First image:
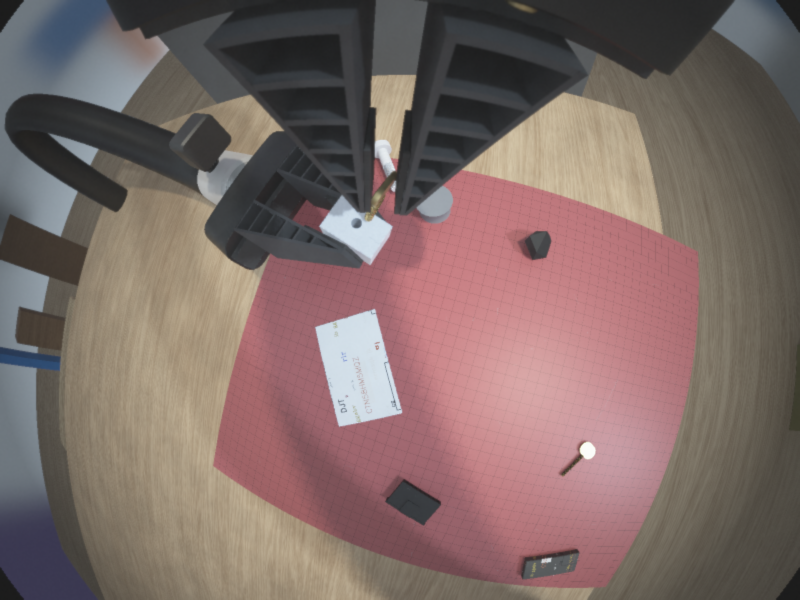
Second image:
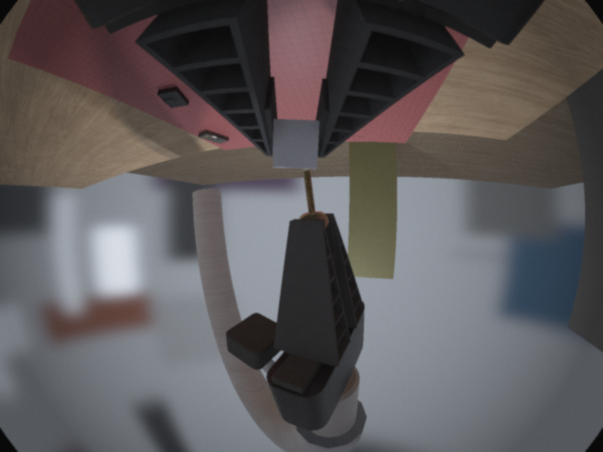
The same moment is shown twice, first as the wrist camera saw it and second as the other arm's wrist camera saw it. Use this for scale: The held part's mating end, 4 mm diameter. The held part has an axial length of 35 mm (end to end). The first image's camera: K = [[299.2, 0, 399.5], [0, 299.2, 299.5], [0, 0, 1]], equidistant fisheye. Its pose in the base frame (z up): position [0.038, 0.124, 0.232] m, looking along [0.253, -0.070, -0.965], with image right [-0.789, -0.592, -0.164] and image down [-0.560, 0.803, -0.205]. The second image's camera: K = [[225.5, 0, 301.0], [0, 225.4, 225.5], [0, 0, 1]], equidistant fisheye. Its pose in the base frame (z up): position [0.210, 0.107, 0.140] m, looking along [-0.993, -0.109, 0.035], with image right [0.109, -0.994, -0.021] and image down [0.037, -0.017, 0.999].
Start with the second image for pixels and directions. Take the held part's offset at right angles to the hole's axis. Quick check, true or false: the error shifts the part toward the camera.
False

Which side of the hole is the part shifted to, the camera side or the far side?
The far side, 4 mm.

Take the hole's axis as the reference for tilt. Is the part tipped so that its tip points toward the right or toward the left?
Its tip points toward the left.

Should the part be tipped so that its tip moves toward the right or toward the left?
Its tip should move toward the right.

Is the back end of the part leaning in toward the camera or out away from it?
away

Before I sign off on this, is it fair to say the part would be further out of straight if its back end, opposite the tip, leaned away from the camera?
Yes

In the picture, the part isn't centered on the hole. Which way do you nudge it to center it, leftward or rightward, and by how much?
Leftward, 4 mm
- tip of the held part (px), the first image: (368, 218)
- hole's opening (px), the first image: (356, 223)
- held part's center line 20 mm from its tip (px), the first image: (378, 199)
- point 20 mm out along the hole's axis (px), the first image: (355, 209)
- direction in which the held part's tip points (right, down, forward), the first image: [-0.29, 0.12, 0.95]
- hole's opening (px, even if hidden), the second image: (297, 165)
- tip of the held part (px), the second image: (306, 169)
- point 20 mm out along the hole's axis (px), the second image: (295, 205)
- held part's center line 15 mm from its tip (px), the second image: (310, 197)
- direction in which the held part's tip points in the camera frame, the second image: [-0.14, -0.88, -0.46]
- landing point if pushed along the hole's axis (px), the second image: (306, 164)
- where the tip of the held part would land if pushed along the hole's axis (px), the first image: (368, 219)
